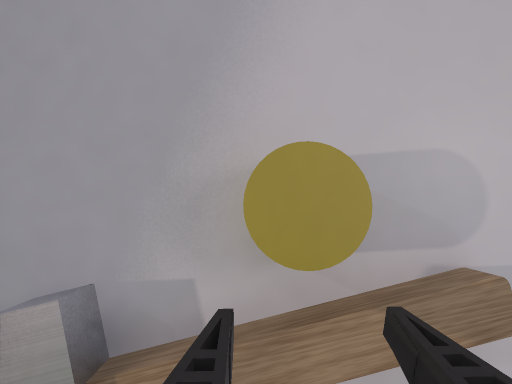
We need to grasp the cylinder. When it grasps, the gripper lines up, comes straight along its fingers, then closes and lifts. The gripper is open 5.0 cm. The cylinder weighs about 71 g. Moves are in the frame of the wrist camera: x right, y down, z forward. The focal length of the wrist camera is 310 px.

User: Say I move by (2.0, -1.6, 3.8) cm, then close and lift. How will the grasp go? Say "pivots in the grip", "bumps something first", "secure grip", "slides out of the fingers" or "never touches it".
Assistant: bumps something first
